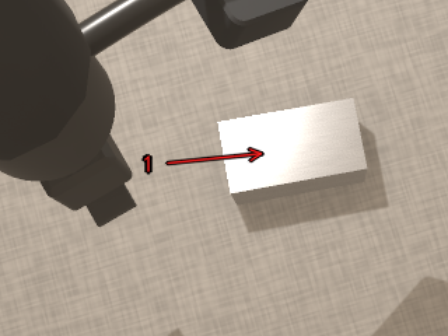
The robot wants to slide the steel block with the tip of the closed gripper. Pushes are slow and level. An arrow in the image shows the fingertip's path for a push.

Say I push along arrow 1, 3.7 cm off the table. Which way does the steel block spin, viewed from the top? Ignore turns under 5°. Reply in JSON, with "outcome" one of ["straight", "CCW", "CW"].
{"outcome": "straight"}
